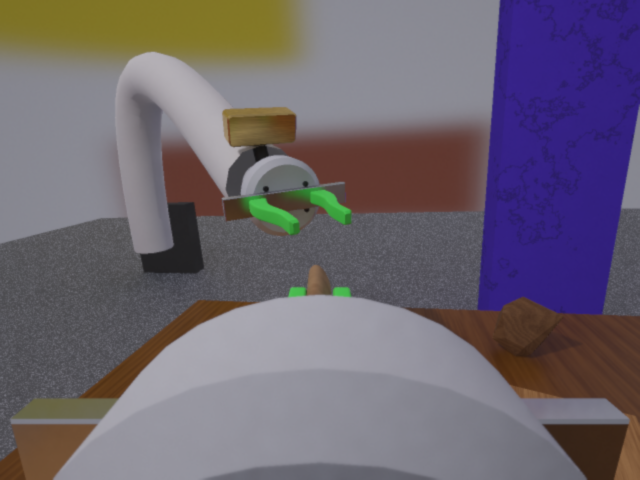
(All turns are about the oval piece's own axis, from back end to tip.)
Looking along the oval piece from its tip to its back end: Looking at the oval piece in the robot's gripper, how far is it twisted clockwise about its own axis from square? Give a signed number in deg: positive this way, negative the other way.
12
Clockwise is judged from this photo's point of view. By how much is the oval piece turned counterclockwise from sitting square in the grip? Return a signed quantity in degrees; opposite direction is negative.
12
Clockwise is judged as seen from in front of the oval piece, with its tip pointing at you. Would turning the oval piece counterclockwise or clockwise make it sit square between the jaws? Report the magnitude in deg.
Counterclockwise, 12°
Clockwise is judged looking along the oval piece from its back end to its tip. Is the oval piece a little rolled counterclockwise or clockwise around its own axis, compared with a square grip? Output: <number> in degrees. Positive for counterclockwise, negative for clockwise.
12
